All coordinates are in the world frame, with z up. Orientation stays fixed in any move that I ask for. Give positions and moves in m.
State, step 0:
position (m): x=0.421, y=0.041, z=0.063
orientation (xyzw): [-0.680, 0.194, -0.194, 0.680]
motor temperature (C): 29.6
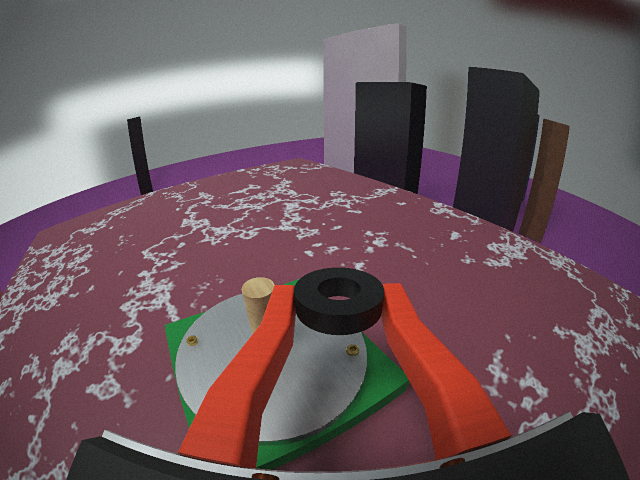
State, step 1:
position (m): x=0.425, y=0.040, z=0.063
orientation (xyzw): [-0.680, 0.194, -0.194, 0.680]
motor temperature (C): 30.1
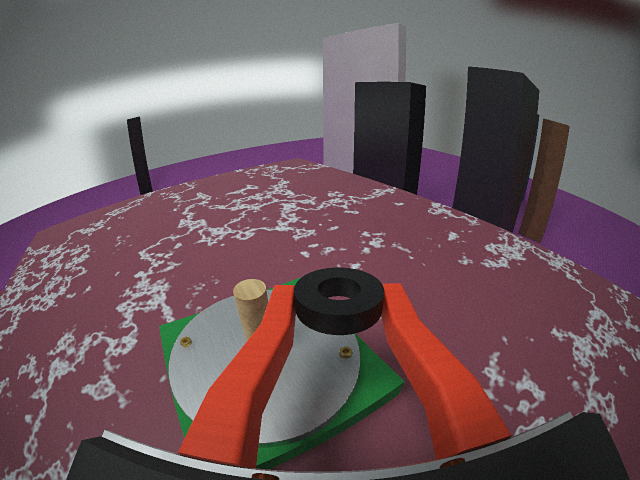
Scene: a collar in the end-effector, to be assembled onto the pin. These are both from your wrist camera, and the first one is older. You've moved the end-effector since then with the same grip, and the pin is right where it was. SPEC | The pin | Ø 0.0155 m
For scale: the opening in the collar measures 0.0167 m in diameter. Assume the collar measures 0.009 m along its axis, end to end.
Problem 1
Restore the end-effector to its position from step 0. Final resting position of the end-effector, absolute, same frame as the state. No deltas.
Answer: x=0.421, y=0.041, z=0.063
